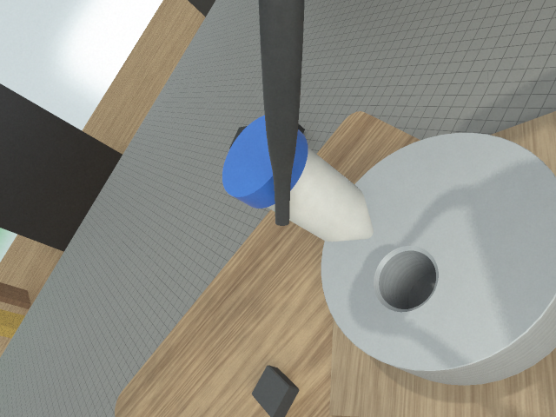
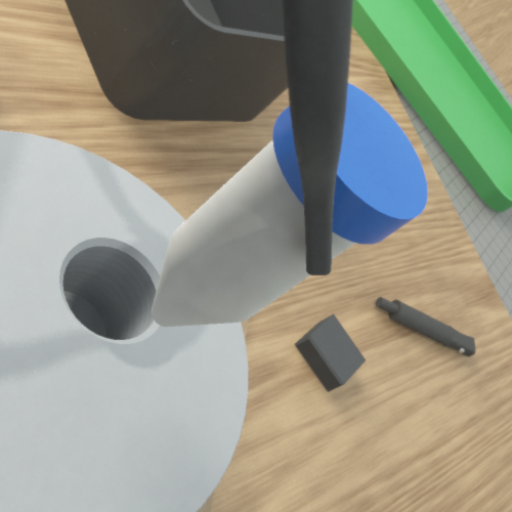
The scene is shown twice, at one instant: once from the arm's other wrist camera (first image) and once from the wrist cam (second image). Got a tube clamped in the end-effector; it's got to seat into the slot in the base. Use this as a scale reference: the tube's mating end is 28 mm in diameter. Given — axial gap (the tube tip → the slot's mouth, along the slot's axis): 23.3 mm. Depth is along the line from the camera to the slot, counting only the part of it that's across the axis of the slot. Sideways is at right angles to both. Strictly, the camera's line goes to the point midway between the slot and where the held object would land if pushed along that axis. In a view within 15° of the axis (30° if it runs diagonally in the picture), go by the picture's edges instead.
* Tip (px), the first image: (367, 232)
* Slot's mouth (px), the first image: (404, 277)
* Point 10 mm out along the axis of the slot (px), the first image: (394, 270)
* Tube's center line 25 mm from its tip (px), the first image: (337, 212)
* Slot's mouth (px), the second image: (115, 289)
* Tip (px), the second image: (162, 314)
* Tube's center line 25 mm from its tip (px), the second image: (217, 270)
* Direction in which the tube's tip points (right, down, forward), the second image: [-0.66, 0.48, 0.58]
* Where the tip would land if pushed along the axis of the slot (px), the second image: (119, 346)
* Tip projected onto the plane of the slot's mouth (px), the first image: (390, 250)
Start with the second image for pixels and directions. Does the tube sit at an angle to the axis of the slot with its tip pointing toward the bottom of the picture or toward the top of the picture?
Down
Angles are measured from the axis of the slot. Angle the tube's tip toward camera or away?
away
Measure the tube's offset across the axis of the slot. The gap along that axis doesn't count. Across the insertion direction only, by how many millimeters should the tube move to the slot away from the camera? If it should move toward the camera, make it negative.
+11.3 mm
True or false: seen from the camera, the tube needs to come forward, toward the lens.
False
